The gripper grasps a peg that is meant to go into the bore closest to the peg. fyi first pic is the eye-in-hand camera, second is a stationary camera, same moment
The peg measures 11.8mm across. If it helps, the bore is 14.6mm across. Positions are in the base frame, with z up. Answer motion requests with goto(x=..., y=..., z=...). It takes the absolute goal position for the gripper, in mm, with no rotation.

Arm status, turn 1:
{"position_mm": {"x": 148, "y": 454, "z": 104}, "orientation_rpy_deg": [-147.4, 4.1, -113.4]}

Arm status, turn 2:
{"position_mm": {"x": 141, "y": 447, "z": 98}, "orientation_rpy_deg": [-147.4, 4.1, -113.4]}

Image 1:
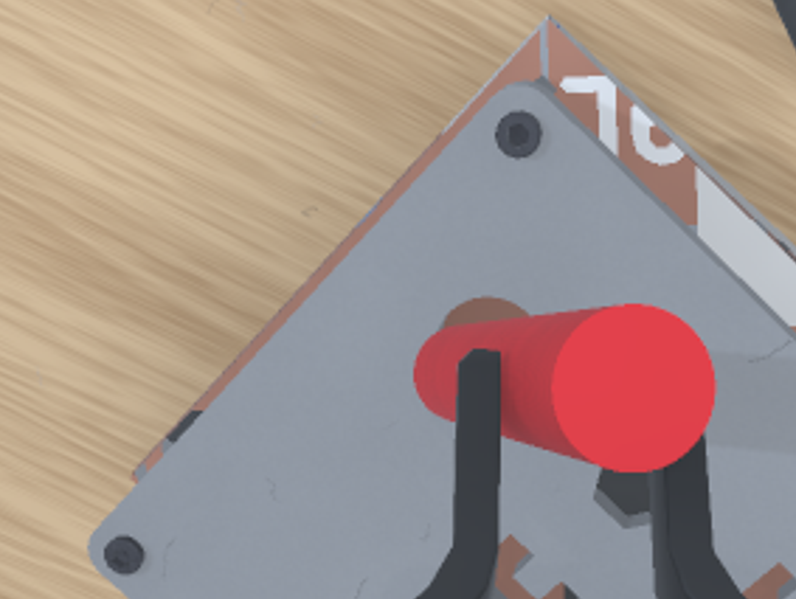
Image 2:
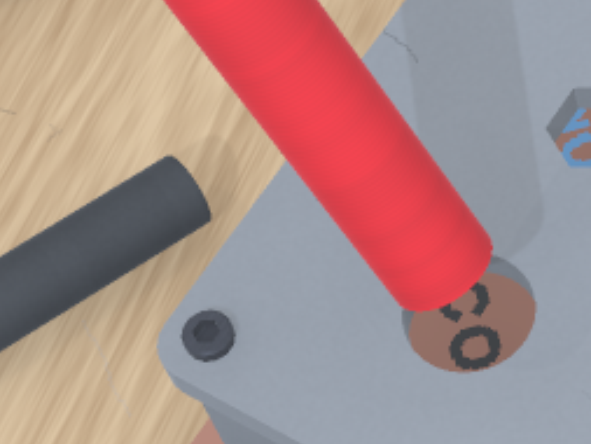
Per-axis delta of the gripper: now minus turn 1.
{"x": -7, "y": -7, "z": -6}
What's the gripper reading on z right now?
98 mm
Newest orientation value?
[-147.4, 4.1, -113.4]
